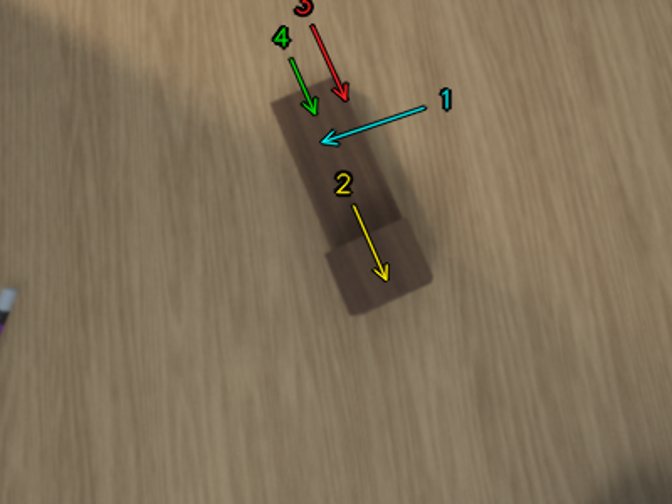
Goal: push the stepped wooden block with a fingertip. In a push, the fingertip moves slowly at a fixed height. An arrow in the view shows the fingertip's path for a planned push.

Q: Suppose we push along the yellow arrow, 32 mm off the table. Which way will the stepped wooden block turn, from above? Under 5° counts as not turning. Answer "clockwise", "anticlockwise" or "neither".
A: neither
